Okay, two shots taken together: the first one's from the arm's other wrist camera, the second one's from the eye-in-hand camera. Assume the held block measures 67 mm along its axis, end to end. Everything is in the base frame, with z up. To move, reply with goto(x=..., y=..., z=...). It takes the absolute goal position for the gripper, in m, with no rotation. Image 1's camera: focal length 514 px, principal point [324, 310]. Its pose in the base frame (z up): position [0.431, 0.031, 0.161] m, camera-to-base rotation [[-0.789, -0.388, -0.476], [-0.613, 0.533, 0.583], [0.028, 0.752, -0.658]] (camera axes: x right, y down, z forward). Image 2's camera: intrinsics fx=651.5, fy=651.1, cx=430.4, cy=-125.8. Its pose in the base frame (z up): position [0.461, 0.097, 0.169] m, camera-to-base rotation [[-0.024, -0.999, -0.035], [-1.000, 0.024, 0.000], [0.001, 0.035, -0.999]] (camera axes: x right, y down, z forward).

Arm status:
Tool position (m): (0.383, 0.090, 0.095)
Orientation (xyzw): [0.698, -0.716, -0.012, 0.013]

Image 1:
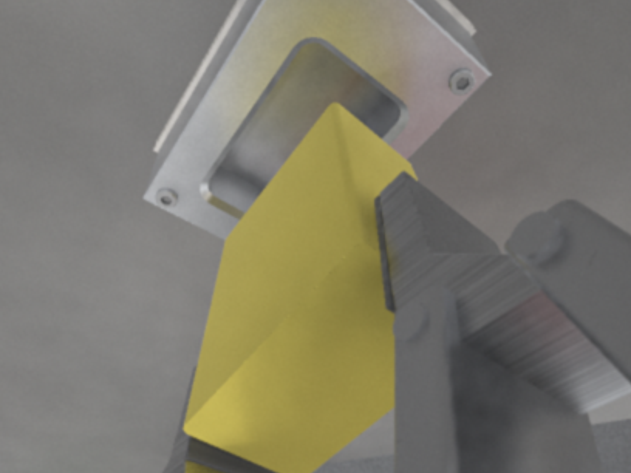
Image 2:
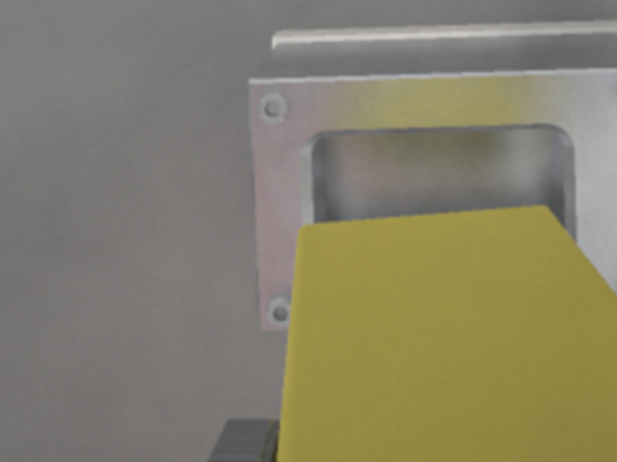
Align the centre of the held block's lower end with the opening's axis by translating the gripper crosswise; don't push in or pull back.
goto(x=0.390, y=0.088, z=0.095)

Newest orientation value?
[0.698, -0.716, -0.012, 0.013]
